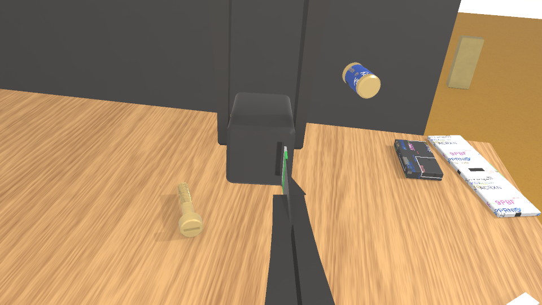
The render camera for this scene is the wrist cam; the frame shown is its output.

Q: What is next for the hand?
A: Shift the grasped strip 1.8 mm left and 4.4 mm away from the camera. Then slide it straight in.
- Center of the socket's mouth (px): [278, 159]
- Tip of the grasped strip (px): [284, 163]
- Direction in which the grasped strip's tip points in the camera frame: [-0.01, -0.41, 0.91]
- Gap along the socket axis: 12.8 mm
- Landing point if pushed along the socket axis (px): [282, 148]
